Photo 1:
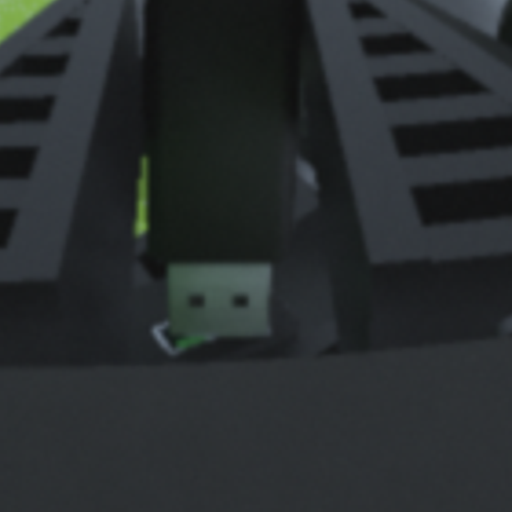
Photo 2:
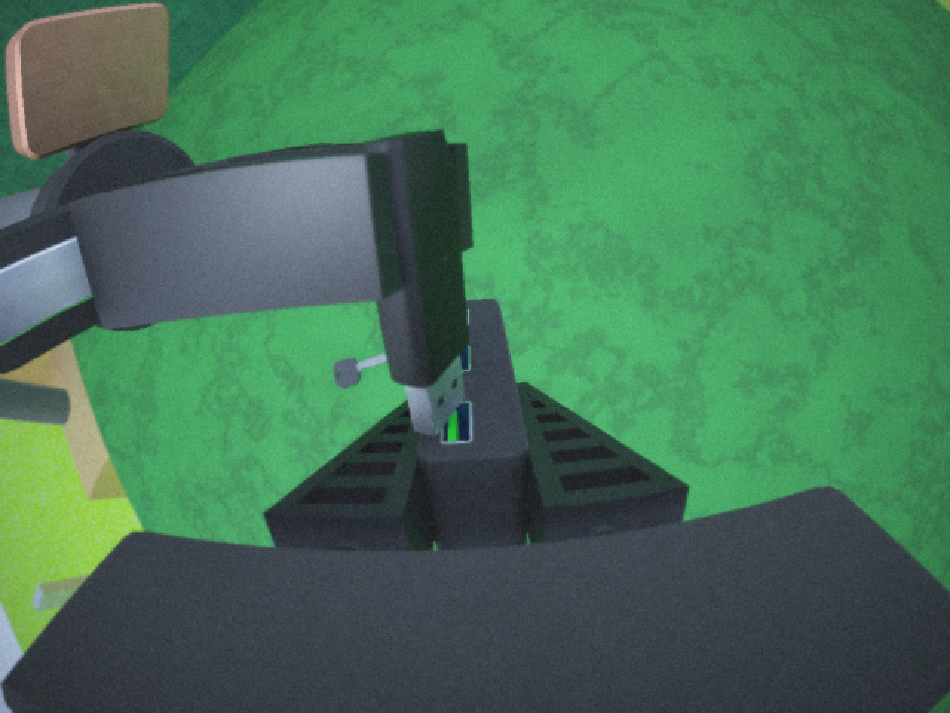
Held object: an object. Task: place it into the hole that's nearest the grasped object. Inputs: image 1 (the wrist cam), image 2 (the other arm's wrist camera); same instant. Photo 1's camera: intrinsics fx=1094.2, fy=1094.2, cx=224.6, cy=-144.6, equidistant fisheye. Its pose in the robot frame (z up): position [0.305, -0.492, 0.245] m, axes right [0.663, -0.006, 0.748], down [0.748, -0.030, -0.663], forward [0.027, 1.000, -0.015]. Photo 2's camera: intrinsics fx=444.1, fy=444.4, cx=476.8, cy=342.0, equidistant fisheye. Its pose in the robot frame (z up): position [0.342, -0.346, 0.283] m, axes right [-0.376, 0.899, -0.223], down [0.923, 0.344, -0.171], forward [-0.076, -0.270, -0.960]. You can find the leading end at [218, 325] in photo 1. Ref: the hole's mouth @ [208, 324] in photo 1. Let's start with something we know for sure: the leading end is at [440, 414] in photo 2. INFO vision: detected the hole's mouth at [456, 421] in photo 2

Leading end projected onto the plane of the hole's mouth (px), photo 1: [219, 336]
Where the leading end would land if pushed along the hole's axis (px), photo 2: [441, 422]
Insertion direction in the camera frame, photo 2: [0.07, 0.90, 0.43]
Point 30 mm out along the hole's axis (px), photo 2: [439, 263]
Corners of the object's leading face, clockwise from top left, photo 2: [444, 392], [465, 397], [435, 438], [413, 431]
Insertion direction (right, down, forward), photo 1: [0.08, 0.96, 0.29]
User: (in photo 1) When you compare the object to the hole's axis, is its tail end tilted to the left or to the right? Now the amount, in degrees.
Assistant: 5° right
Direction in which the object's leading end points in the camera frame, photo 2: [0.07, 0.85, 0.52]
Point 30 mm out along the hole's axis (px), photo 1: [186, 122]
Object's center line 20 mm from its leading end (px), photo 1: [219, 189]
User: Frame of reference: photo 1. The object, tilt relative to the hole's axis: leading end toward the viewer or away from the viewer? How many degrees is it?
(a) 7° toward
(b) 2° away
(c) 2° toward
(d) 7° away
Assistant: c
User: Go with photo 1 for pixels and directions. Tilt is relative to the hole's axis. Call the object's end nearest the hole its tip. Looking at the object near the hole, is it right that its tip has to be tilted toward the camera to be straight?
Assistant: No
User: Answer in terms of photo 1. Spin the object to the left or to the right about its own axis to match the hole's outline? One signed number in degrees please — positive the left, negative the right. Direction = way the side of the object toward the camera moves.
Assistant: -26
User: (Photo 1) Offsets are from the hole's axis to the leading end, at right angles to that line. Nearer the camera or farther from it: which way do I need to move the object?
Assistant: Farther from it.
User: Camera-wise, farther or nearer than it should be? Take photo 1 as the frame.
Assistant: Nearer
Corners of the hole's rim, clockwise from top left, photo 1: [155, 329], [243, 297], [261, 317], [172, 351]
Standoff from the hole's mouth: 2 mm
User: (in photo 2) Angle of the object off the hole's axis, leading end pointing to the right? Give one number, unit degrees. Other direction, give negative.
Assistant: 1
